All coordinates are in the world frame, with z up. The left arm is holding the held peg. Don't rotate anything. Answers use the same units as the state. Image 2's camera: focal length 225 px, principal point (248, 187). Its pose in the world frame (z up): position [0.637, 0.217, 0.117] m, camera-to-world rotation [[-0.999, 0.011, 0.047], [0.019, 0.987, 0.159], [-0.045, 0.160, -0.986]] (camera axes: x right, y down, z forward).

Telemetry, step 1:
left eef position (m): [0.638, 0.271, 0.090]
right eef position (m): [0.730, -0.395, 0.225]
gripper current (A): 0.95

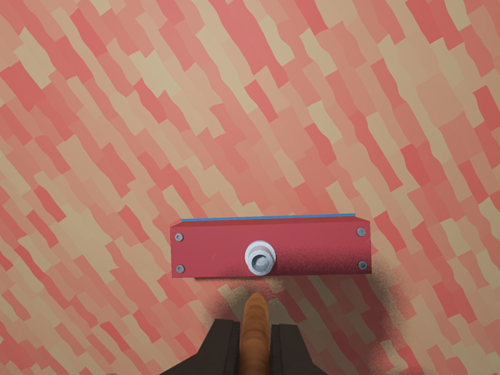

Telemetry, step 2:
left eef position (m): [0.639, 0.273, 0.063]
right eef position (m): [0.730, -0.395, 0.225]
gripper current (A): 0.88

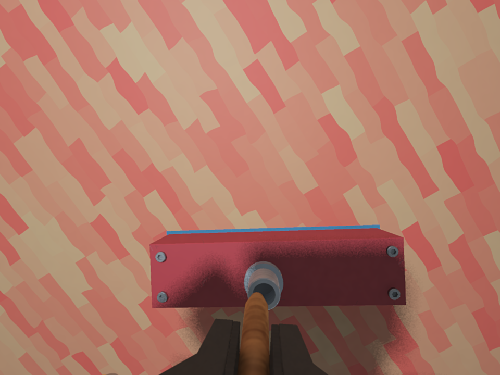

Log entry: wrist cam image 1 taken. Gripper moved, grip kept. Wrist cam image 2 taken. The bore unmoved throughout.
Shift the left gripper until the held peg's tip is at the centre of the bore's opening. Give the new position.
[0.636, 0.273, 0.061]
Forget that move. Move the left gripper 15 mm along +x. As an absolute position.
[0.654, 0.273, 0.063]
